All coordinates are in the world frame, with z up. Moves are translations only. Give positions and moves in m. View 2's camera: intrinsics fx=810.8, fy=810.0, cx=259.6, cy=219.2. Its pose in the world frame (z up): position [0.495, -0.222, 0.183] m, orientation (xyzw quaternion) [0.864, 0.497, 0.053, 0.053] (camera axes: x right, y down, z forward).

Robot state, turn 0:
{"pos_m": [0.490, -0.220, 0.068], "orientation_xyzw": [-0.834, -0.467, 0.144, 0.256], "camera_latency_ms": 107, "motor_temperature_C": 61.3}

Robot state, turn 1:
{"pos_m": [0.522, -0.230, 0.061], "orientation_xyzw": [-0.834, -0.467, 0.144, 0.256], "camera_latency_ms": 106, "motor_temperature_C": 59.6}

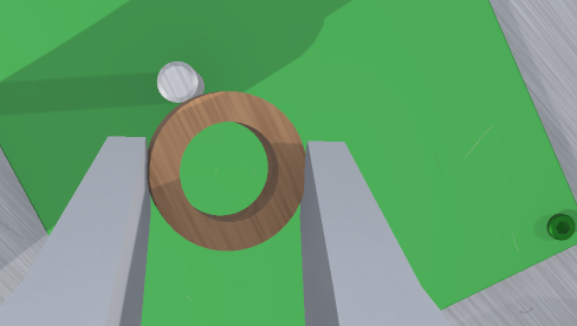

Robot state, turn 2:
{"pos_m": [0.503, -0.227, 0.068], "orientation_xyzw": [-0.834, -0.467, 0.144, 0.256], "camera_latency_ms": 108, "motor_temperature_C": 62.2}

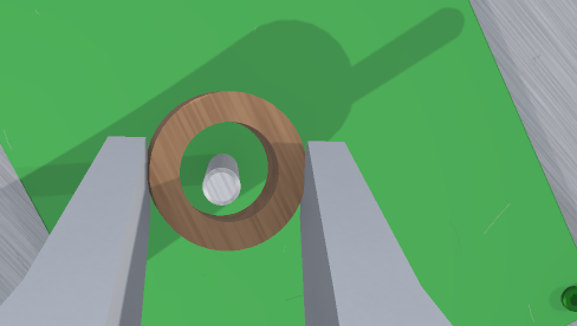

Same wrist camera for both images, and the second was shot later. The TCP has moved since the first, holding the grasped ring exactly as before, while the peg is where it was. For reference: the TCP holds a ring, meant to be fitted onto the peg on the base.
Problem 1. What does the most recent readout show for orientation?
[-0.834, -0.467, 0.144, 0.256]

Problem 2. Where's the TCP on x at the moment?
0.503

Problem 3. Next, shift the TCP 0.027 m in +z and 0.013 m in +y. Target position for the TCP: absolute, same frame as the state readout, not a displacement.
[0.503, -0.214, 0.095]

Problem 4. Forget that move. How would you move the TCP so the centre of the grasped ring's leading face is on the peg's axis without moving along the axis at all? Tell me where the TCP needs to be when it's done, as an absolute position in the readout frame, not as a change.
[0.507, -0.230, 0.068]
